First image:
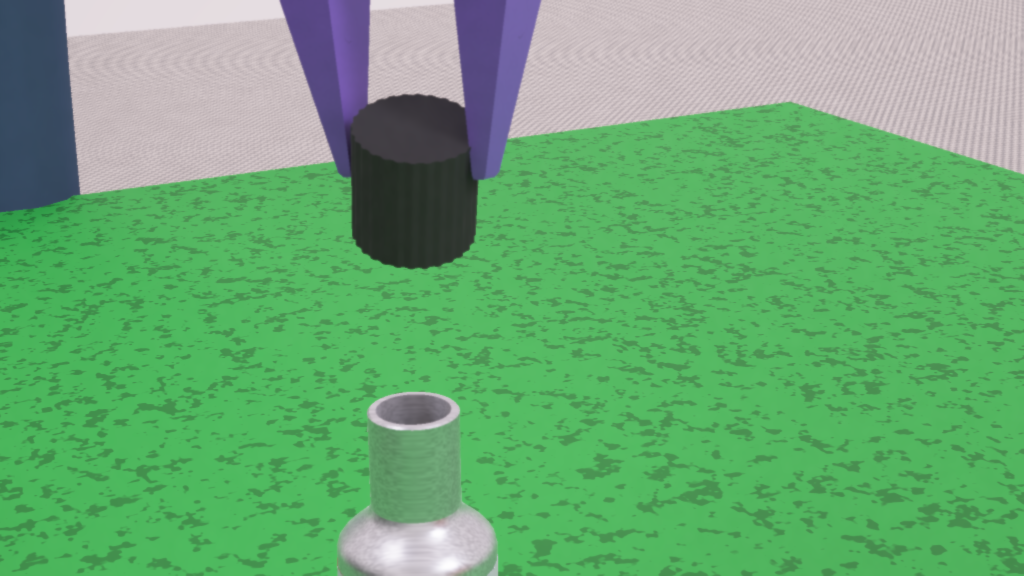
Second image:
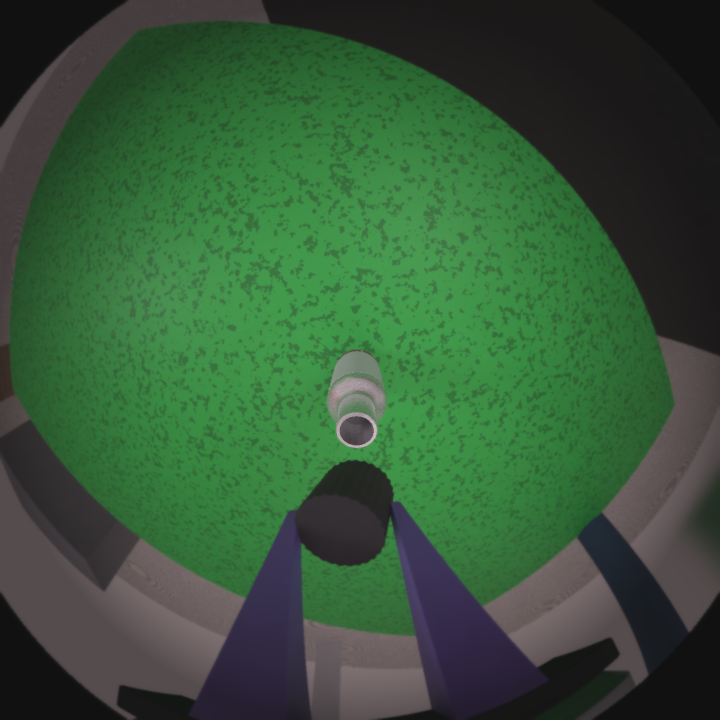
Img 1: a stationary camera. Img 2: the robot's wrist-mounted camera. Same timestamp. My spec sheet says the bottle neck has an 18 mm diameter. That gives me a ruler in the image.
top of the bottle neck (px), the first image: (413, 409)
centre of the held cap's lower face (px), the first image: (413, 231)
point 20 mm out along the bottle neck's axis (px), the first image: (410, 312)
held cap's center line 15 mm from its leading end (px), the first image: (415, 165)
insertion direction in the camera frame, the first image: [0.01, 0.95, 0.33]
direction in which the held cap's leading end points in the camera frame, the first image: [-0.05, 0.79, 0.61]
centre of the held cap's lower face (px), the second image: (357, 492)
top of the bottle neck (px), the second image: (356, 431)
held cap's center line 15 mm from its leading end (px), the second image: (345, 517)
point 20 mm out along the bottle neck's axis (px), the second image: (356, 459)
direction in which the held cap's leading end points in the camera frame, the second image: [0.20, 0.00, 0.98]
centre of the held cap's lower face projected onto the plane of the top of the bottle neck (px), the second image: (357, 435)
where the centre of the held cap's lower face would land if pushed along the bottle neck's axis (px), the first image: (418, 404)

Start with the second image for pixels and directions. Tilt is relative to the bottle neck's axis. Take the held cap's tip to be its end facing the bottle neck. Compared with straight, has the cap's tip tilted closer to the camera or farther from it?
Farther from the camera.

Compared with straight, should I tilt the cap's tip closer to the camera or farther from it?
Closer to the camera.

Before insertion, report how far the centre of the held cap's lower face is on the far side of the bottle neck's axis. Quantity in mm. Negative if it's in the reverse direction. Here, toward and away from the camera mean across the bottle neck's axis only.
2.4

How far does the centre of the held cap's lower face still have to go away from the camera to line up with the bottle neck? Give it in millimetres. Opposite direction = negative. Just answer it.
-2.4

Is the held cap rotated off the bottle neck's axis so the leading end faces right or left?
right

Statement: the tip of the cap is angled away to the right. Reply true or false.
true
